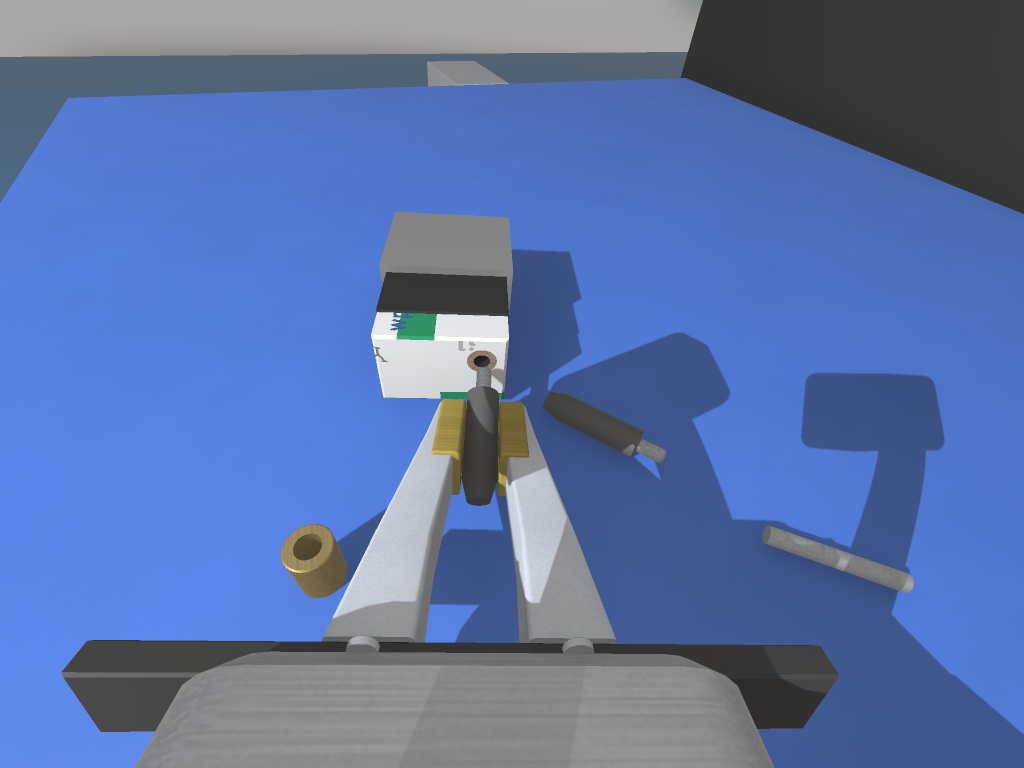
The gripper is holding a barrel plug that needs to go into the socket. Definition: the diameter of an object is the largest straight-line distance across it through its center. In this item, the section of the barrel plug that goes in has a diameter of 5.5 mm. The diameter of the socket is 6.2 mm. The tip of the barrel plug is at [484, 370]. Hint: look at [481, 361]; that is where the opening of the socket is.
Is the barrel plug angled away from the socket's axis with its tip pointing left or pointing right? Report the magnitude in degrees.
Right, 2 degrees
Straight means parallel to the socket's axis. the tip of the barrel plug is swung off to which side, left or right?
right
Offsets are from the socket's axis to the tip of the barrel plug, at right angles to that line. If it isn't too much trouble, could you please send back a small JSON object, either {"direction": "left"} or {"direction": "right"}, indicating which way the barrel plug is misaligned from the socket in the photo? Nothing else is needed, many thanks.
{"direction": "right"}
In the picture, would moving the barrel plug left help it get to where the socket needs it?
Yes
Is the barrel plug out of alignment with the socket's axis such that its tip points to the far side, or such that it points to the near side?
Near side
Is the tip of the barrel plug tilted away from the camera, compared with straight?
No
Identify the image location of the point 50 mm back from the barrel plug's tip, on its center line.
[478, 500]
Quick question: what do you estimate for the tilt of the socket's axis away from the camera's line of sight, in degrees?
43 degrees
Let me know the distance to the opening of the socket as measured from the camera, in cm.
17.1 cm
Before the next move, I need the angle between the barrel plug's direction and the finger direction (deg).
28 degrees
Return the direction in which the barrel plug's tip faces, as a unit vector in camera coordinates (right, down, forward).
[0.00, -0.83, 0.56]
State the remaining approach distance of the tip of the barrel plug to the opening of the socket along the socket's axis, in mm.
4.1 mm
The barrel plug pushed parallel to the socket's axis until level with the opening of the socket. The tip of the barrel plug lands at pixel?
[484, 362]
